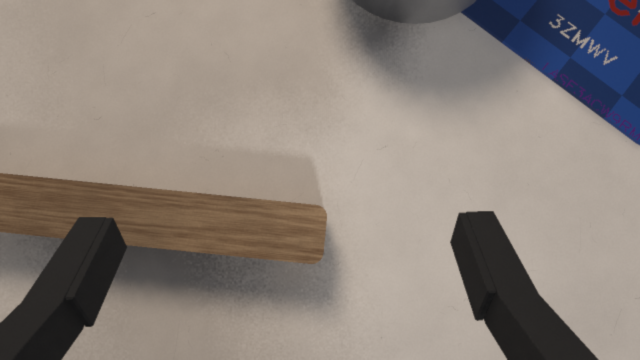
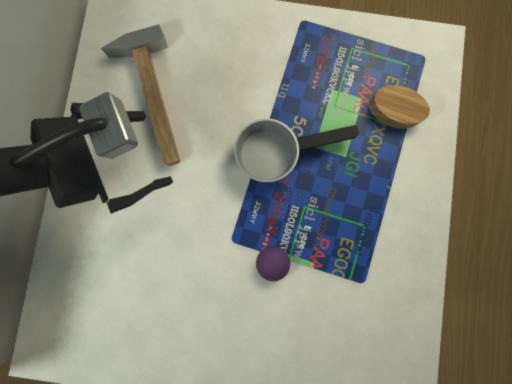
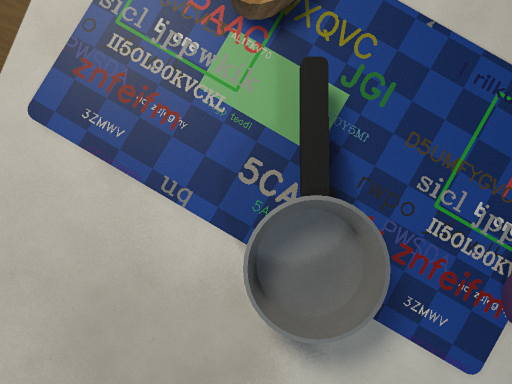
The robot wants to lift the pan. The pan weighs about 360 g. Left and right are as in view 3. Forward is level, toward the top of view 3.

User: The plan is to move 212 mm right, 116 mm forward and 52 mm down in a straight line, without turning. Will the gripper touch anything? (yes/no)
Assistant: no
